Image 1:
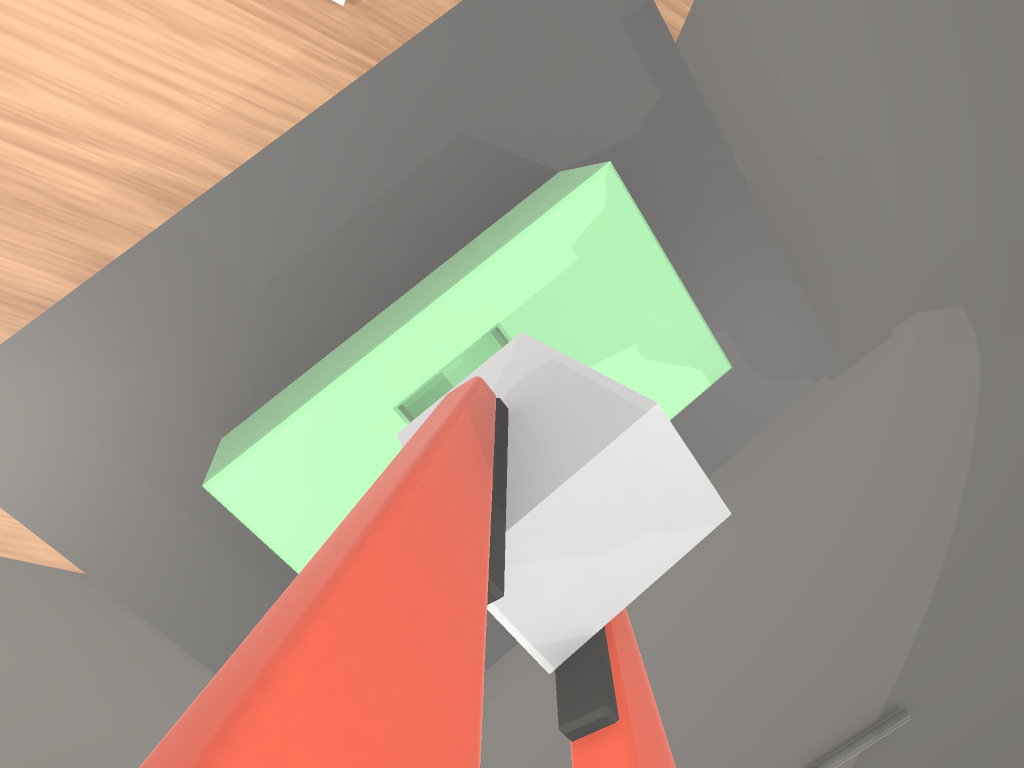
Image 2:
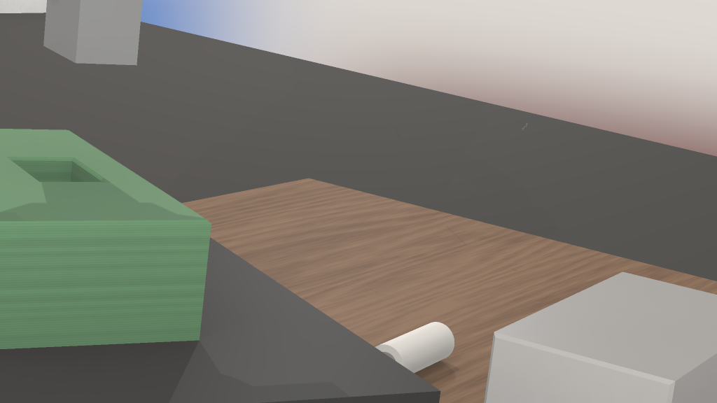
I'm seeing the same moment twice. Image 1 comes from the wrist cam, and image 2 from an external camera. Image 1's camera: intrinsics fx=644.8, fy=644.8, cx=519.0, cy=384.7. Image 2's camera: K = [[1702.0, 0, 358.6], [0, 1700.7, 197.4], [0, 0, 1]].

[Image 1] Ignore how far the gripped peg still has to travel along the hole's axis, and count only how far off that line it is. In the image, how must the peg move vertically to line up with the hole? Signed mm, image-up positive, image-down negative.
-4.4 mm
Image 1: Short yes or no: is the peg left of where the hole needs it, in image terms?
Yes
